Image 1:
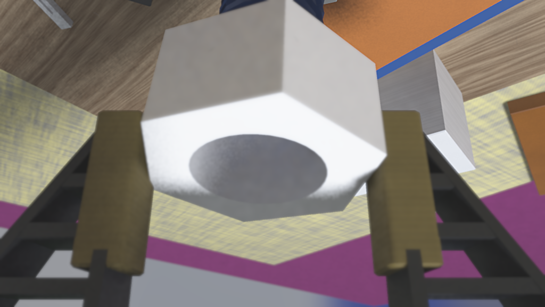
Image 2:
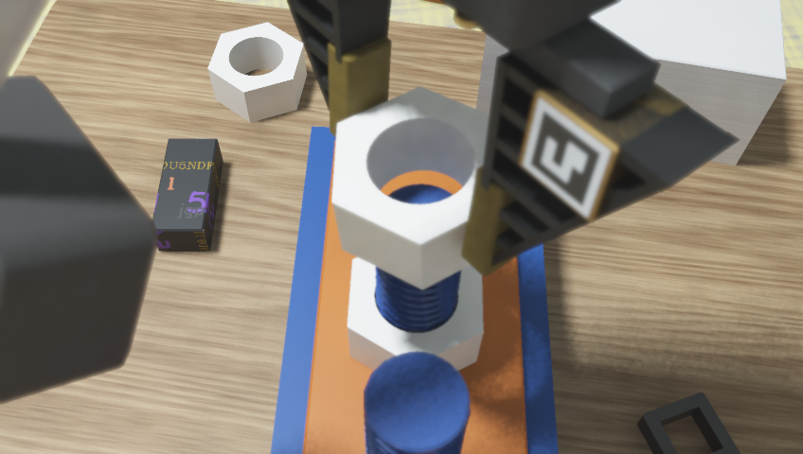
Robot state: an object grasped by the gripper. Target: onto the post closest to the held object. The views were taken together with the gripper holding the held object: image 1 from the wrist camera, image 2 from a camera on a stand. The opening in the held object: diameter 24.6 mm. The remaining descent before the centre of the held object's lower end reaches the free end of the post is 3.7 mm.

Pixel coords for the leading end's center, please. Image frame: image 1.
(264, 86)

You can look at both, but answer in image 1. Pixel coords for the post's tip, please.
(265, 72)

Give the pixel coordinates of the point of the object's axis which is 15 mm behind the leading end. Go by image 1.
(259, 148)

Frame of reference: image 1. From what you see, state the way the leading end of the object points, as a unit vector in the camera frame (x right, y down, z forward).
[0.04, -0.84, 0.54]

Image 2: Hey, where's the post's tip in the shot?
(421, 219)

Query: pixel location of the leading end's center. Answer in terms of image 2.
(422, 210)

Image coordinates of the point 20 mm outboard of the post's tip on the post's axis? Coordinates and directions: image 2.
(425, 170)

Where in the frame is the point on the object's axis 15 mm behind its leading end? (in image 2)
(420, 174)

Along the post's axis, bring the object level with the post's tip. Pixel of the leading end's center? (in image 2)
(421, 219)

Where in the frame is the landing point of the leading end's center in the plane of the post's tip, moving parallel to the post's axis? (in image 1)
(265, 72)

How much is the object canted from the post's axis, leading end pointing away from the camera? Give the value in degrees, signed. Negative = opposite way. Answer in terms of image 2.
1

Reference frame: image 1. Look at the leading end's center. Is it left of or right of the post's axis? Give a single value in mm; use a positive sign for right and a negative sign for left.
0.0
